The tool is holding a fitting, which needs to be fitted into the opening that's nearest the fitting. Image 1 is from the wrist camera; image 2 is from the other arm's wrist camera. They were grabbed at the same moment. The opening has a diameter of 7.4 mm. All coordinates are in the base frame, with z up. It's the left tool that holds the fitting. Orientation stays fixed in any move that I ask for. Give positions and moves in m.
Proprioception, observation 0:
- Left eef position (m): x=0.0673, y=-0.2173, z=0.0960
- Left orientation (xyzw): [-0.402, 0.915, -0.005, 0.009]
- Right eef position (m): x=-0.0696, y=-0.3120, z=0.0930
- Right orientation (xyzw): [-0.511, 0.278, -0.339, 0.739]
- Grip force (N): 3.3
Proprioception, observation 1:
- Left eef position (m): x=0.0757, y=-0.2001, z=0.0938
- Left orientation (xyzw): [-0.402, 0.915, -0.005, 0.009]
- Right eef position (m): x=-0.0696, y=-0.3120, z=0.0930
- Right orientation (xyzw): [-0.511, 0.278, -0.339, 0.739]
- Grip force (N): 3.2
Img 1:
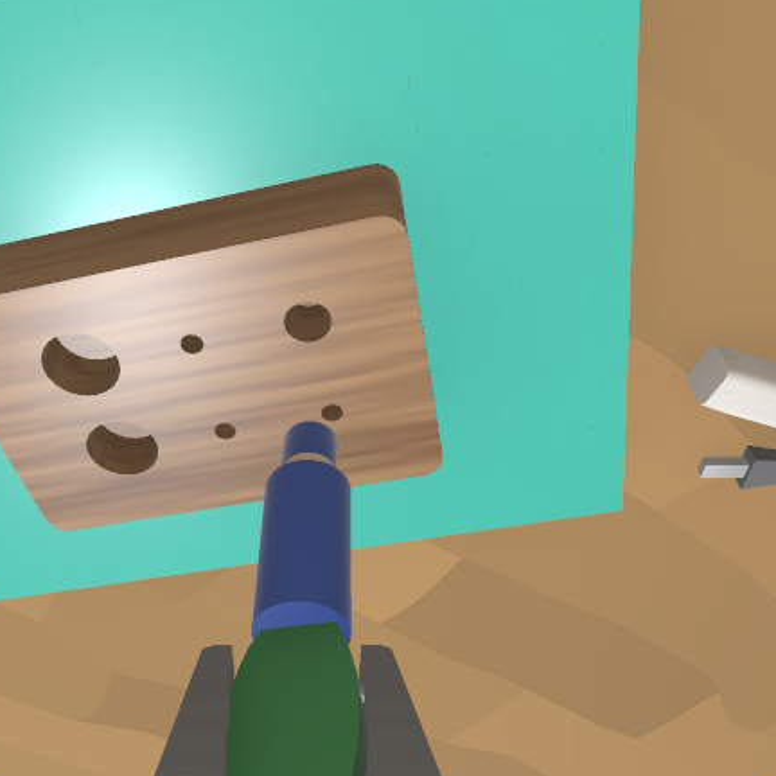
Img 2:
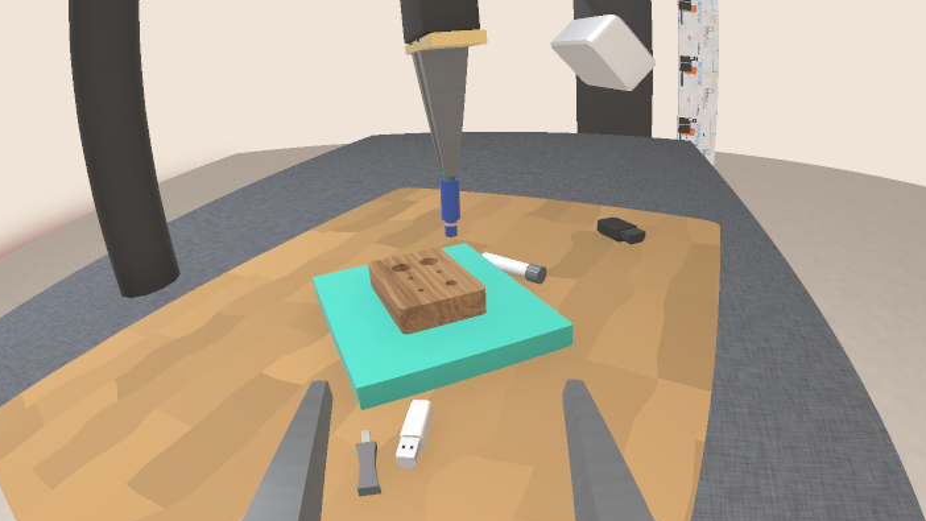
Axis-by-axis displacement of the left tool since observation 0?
x=0.0084, y=0.0172, z=-0.0022
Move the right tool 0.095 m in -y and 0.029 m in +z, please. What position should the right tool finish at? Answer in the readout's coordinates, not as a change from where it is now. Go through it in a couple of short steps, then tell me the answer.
Now at x=-0.0696, y=-0.3120, z=0.0930
Move by x=0.0000, y=-0.0950, z=0.0290
x: -0.0696 + 0.0000 = -0.0696
y: -0.3120 - 0.0950 = -0.4070
z: 0.0930 + 0.0290 = 0.1220
So: x=-0.0696, y=-0.4070, z=0.1220
